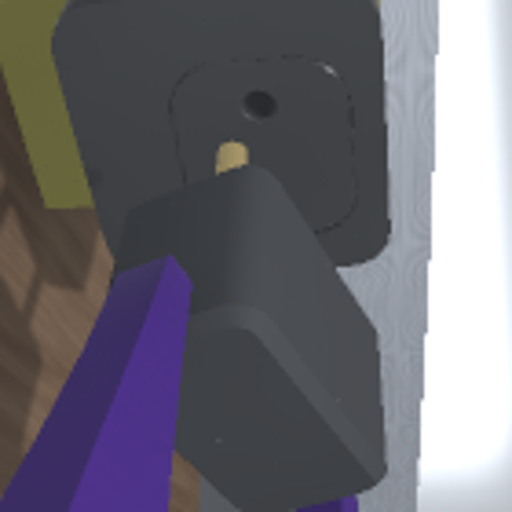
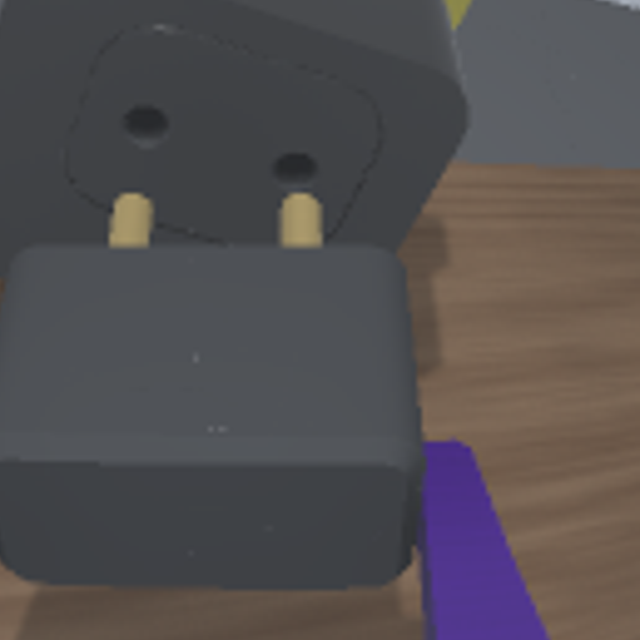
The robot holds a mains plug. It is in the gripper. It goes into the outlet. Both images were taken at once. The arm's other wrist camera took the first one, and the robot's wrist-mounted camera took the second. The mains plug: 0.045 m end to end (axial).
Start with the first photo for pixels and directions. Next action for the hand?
Roll the mains plug 21 degrees clockwise, as seen from its back end. Then push it straight in.
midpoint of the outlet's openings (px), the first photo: (265, 154)
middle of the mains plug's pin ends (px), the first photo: (262, 195)
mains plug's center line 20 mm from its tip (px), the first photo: (257, 288)
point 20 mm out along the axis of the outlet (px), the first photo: (260, 237)
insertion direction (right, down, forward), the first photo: [0.00, -0.60, 0.80]
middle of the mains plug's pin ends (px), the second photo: (217, 205)
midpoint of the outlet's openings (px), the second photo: (221, 149)
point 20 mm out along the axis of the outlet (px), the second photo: (213, 261)
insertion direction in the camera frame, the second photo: [0.00, -0.60, 0.80]
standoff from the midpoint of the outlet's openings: 11 mm
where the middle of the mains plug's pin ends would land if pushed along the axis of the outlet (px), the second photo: (220, 149)
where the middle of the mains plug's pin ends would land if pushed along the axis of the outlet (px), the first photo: (265, 154)
